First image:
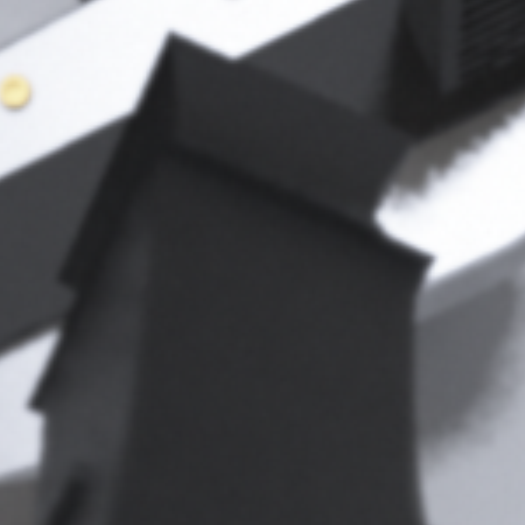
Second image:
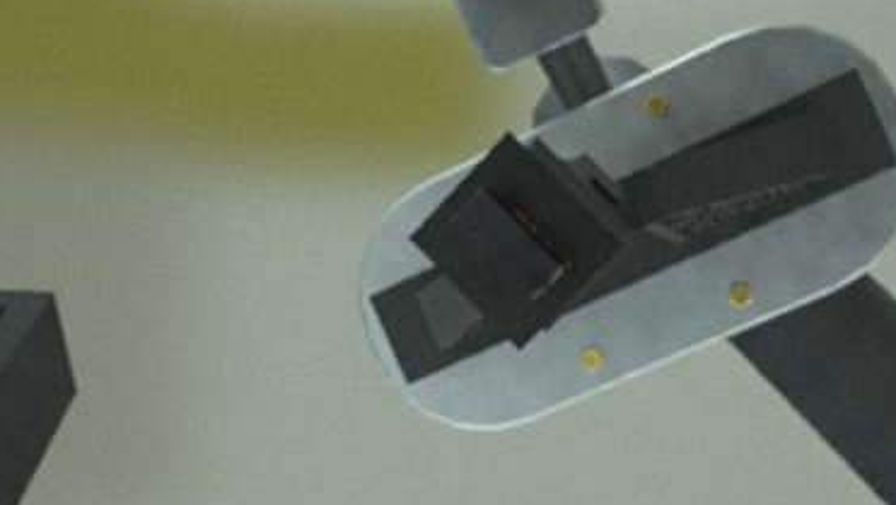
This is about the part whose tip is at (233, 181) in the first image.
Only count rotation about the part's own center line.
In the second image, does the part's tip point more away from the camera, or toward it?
toward
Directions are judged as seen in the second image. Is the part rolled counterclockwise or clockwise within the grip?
counterclockwise
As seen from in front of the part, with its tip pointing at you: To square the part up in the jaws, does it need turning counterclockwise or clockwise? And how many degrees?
clockwise, 21°
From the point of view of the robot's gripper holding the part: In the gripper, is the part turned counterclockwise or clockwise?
clockwise
